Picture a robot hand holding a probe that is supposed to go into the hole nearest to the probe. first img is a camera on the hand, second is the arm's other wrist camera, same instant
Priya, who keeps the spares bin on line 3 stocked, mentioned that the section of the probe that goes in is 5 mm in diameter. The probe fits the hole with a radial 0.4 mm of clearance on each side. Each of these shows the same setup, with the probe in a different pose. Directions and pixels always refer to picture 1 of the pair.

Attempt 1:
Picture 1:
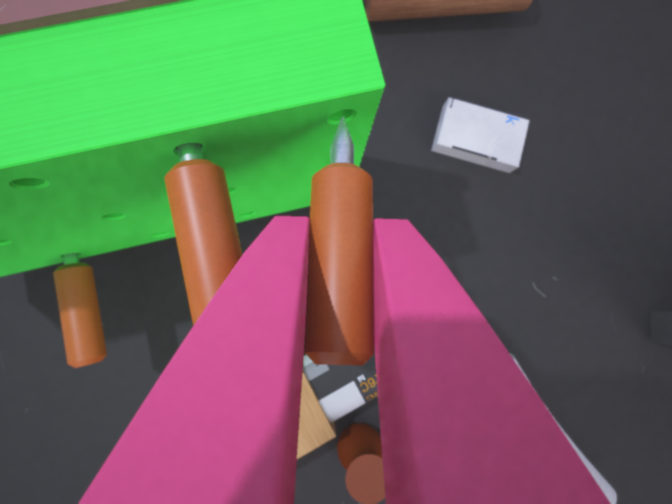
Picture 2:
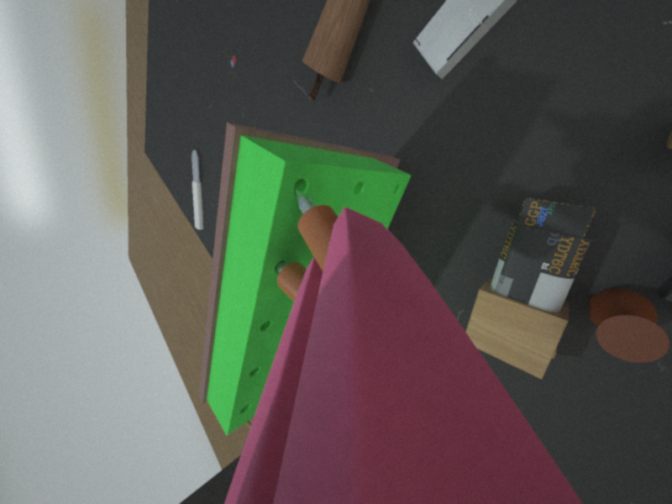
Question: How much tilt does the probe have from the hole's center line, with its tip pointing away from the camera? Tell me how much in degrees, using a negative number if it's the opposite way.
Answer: +12

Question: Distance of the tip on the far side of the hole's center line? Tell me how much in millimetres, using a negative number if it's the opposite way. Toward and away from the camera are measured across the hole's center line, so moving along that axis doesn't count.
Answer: -3.1
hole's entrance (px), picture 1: [341, 117]

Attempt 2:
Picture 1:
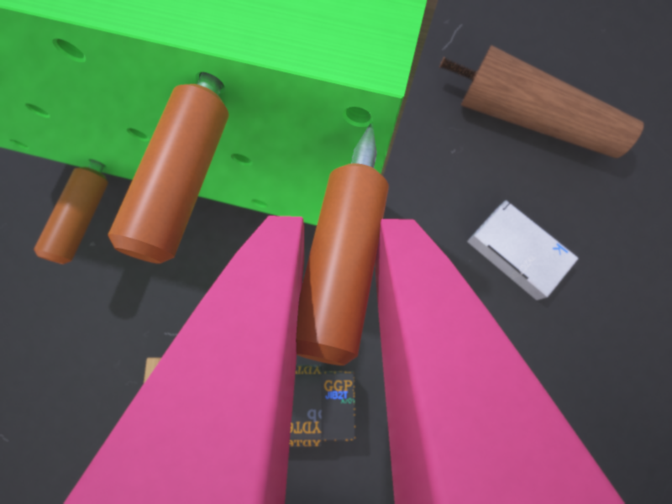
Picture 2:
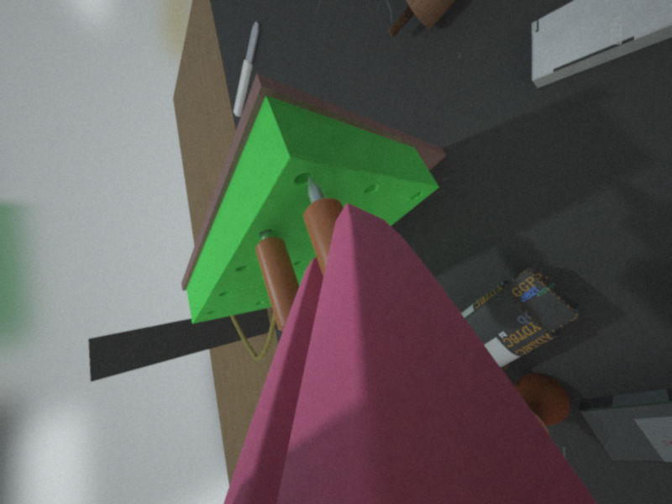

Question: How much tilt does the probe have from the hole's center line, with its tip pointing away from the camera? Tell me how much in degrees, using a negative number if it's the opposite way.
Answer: +4
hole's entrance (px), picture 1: [357, 117]

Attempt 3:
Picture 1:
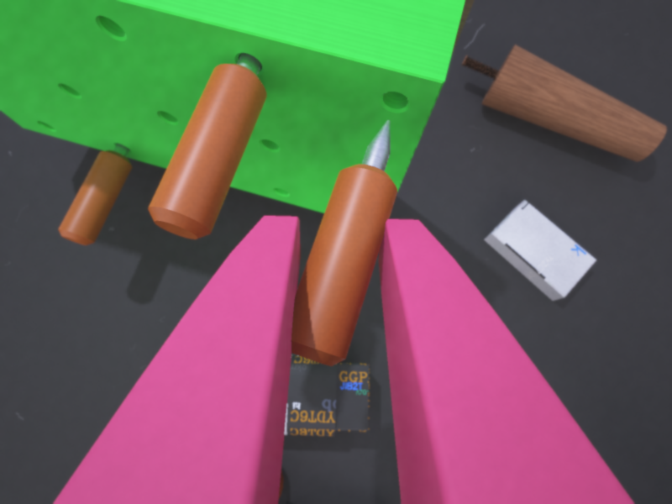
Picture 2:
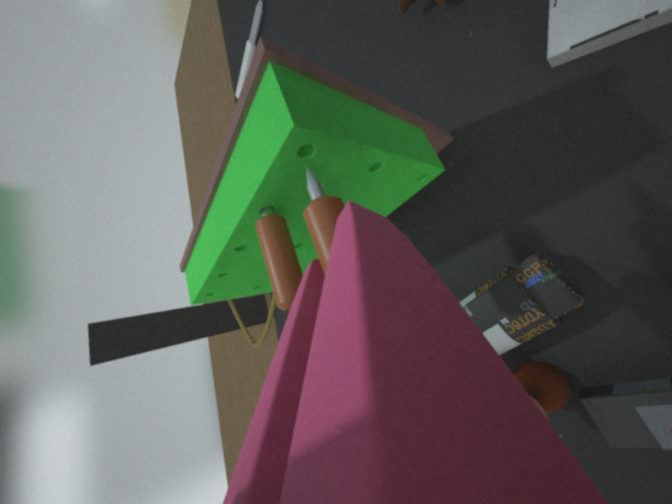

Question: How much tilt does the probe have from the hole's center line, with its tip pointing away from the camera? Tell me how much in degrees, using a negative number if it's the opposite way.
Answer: -2

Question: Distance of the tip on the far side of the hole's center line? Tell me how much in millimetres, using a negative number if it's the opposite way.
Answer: -2.1
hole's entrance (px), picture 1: [394, 102]

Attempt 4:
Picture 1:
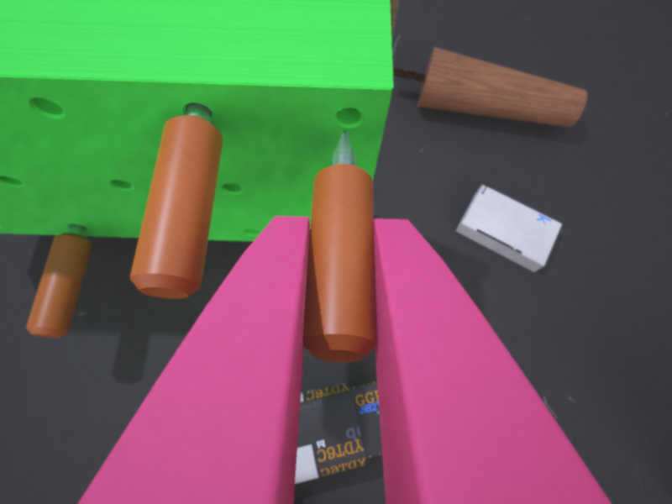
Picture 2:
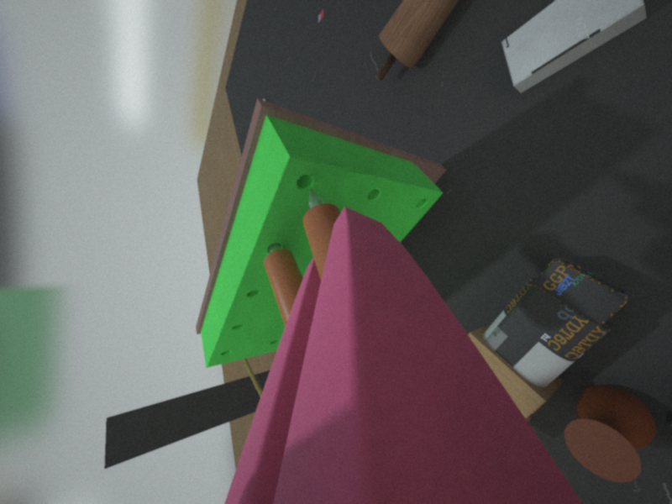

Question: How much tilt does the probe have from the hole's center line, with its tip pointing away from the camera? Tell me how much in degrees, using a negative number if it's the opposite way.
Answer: +8

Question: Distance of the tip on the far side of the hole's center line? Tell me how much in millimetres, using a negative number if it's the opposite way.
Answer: +1.9
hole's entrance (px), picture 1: [349, 118]
